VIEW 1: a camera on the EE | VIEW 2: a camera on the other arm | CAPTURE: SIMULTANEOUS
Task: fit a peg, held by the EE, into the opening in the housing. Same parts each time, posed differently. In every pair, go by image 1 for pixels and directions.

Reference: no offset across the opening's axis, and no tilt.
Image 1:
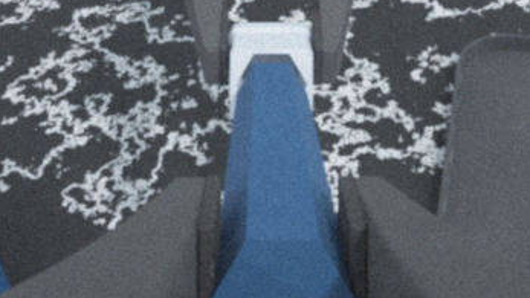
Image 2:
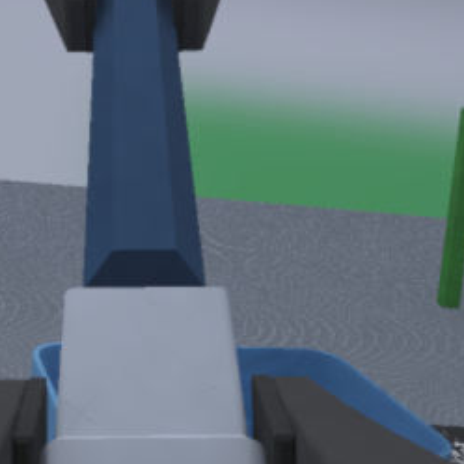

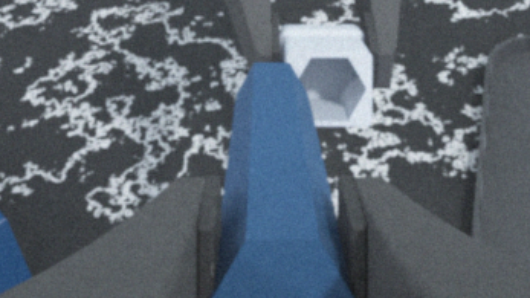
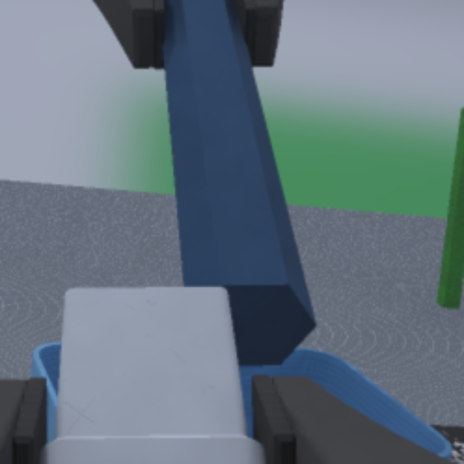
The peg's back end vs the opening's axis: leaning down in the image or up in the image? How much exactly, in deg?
0°
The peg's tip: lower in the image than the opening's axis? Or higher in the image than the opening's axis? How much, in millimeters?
Lower, 0.4 mm
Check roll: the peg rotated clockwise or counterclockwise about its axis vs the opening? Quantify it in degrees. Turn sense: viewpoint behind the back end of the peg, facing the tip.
0°
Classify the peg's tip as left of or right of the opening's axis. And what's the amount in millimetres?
Left, 14.3 mm
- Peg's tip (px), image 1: [272, 93]
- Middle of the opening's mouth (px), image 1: [329, 89]
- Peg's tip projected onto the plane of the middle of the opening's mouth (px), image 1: [271, 91]
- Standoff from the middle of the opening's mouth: 2.4 mm

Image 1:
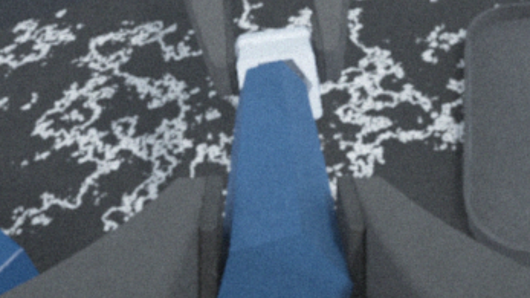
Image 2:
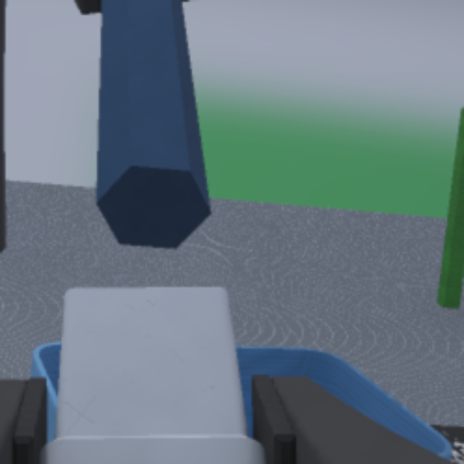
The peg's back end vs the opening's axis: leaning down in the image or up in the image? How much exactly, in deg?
0°
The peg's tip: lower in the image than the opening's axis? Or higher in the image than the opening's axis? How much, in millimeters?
Higher, 4.3 mm
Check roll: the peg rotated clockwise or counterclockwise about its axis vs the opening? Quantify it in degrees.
Counterclockwise, 7°
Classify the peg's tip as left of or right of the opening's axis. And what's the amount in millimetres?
Left, 2.4 mm
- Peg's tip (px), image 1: [271, 93]
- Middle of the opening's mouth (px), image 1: [279, 89]
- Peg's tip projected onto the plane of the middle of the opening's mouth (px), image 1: [270, 73]
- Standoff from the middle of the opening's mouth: 21.0 mm

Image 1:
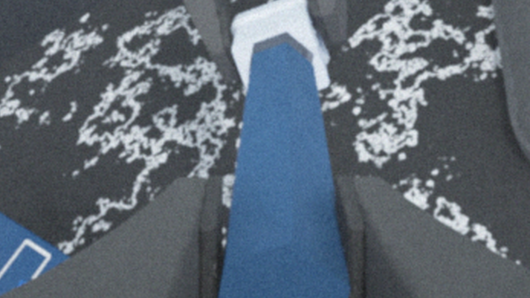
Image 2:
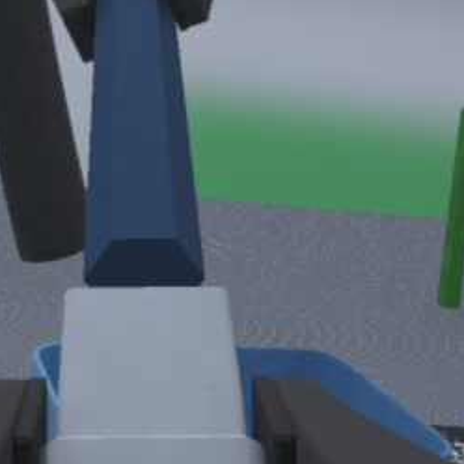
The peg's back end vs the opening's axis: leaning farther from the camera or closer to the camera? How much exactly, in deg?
0°
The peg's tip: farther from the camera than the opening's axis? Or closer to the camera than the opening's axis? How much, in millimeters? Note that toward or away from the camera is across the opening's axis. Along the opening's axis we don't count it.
Closer, 0.3 mm
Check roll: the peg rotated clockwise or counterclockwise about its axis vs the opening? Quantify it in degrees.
0°
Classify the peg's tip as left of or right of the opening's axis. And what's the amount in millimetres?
Left, 0.1 mm
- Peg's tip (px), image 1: [280, 76]
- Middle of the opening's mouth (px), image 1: [280, 65]
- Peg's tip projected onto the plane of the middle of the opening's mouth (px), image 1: [280, 64]
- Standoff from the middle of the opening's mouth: 10.7 mm
